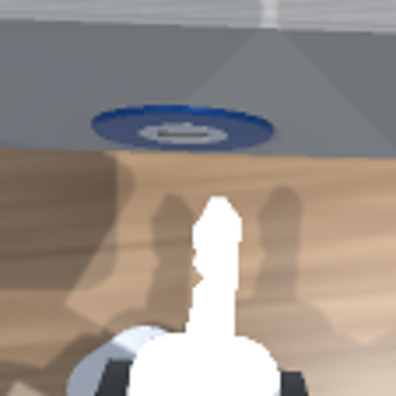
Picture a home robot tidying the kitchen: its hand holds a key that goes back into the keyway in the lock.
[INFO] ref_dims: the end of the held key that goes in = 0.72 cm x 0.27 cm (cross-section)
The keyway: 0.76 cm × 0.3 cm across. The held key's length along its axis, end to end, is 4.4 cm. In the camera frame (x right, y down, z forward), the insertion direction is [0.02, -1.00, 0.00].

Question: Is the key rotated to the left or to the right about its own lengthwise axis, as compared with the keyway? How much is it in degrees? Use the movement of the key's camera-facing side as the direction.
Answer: Can't tell exactly from this view: probably between 19° left and 17° right. A closer look or another angle would help.
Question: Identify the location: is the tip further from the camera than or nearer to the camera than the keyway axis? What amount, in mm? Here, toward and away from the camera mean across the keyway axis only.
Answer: Can't tell exactly from this view: probably between 1.0 mm nearer and 10.0 mm further. I'd look again from closer, or from another side.
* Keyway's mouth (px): (183, 134)
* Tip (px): (218, 199)
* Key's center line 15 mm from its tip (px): (211, 295)
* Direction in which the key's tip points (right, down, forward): [0.07, -1.00, -0.03]
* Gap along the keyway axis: 8.8 mm
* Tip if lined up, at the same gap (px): (182, 193)
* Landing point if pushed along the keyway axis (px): (219, 142)
